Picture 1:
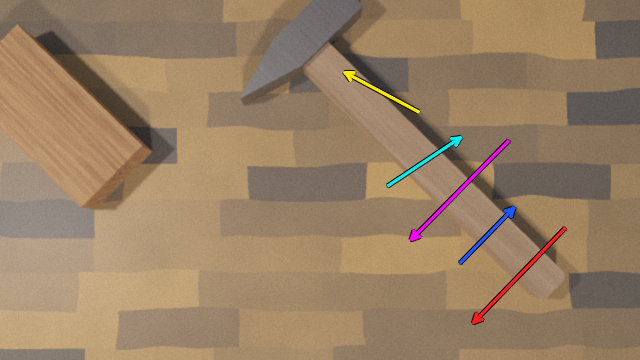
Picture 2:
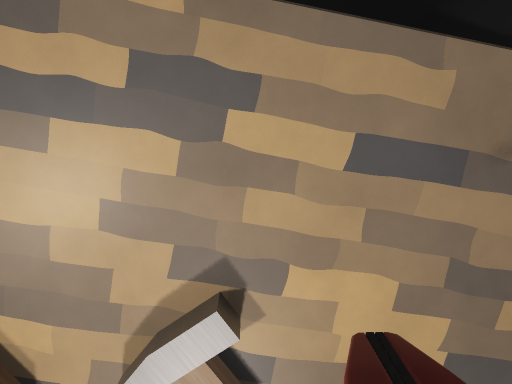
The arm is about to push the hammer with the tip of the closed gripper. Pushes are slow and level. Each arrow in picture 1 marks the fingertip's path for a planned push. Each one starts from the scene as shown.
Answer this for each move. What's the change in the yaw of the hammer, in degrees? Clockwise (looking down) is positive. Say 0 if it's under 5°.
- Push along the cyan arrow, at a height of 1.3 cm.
-22
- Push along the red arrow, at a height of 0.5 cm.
20
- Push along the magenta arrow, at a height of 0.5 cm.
25
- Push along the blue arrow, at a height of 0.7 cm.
-14
